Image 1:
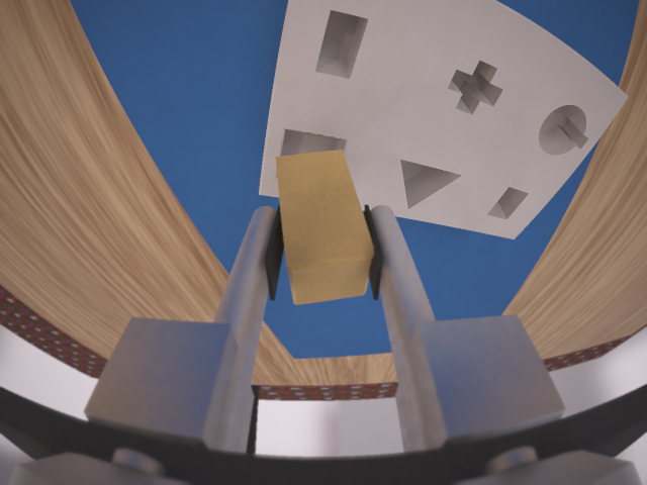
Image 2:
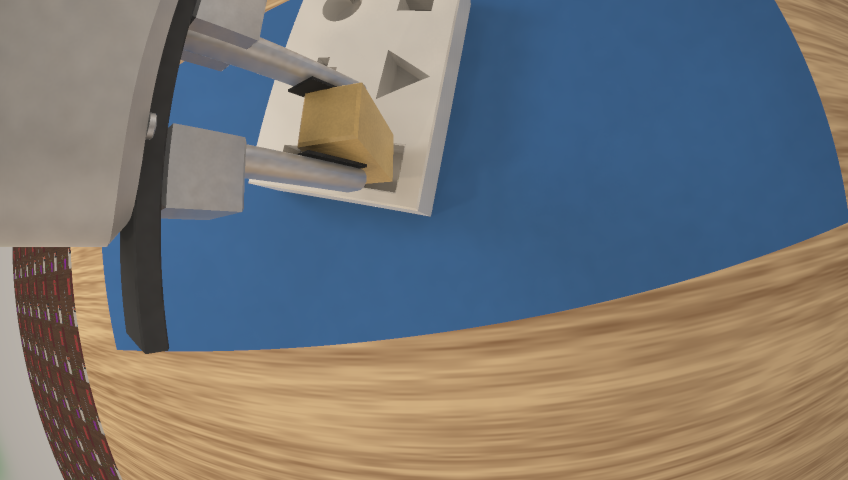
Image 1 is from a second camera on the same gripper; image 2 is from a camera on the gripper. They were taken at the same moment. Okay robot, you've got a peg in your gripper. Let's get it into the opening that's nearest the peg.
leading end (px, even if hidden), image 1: (309,175)
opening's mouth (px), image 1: (310,159)
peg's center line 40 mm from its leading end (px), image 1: (331,283)
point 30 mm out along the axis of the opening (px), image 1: (308,224)
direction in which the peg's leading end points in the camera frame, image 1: [-0.15, -0.80, 0.58]
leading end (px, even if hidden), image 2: (369,161)
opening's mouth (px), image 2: (377,165)
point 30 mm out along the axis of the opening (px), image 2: (348,147)
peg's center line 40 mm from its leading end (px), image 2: (328,113)
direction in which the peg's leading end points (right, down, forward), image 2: [0.19, 0.18, 0.97]
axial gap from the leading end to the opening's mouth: 8.6 mm
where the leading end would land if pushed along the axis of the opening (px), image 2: (377,165)
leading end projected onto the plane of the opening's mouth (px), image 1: (310,159)

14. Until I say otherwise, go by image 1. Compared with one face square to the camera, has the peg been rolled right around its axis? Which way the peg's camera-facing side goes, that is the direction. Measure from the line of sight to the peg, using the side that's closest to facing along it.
yes

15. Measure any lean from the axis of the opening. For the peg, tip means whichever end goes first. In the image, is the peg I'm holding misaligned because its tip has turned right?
No

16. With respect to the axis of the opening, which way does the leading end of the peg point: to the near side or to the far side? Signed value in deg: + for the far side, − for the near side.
-1

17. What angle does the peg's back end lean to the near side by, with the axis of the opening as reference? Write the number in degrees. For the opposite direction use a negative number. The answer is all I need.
-1

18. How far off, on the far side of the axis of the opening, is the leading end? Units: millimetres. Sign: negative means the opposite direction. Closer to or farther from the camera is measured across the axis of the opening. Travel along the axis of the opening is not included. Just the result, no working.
0.0

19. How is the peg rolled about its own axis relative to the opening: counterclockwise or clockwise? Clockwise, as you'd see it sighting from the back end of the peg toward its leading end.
counterclockwise

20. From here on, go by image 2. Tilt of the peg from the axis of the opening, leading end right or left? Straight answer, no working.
left

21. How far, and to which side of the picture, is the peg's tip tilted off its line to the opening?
2° to the left
